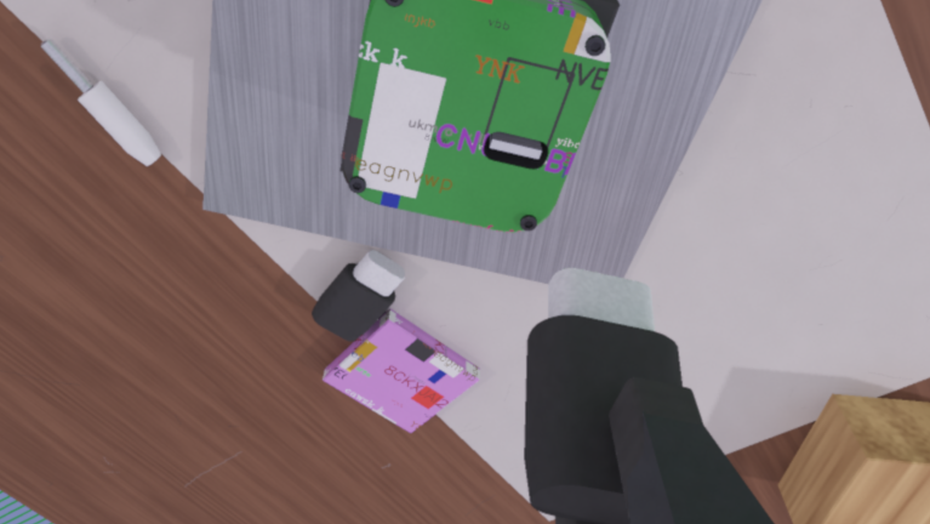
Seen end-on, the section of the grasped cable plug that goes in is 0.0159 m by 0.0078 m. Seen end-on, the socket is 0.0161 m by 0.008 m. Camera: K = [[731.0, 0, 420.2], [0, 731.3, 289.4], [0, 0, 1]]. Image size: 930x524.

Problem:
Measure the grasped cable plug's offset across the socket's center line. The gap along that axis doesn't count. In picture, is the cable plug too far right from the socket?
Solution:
Yes
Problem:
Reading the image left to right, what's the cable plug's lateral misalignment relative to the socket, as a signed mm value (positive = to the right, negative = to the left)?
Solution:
+12 mm
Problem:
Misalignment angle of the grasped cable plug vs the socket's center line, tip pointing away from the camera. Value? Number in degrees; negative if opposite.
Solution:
-14
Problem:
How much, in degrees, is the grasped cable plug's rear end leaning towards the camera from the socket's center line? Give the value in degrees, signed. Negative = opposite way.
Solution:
-14
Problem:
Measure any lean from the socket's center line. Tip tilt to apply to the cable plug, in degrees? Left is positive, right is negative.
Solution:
+7°
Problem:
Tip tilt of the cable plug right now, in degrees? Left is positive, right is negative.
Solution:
-7°
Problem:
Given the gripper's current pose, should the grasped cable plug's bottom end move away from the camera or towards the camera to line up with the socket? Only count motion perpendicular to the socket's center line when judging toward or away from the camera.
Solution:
away
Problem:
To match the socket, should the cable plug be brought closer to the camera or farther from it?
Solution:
Farther
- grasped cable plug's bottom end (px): [599, 288]
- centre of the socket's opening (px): [515, 150]
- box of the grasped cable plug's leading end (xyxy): [548, 267, 650, 308]
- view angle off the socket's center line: 27°
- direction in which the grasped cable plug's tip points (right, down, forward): [0.11, -0.79, 0.60]
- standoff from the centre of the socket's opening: 73 mm
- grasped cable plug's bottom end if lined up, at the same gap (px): [535, 349]
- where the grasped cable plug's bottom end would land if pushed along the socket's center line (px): [557, 100]
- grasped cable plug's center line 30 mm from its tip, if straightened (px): [631, 434]
